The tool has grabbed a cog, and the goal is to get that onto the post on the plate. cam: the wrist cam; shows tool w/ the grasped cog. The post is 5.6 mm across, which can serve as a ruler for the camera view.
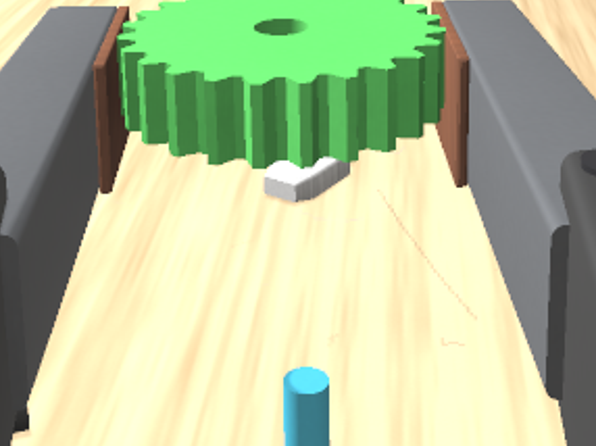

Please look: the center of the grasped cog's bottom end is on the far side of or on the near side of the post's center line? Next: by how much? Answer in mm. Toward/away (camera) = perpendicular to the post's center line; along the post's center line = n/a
2 mm to the near side
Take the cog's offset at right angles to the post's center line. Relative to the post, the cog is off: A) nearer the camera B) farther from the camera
A
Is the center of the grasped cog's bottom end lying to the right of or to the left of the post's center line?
left
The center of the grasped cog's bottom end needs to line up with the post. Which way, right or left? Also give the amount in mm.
2 mm right
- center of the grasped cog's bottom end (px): x=283, y=101
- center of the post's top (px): x=306, y=380
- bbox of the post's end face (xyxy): [283, 366, 329, 394]
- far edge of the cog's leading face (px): x=283, y=54
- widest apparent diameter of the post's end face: 46 px
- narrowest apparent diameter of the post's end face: 27 px
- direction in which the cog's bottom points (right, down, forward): [0.03, 0.97, 0.23]
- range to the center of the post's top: 15.3 cm
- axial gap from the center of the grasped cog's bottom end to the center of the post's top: 37 mm
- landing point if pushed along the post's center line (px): x=288, y=391
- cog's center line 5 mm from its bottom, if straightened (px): x=282, y=59
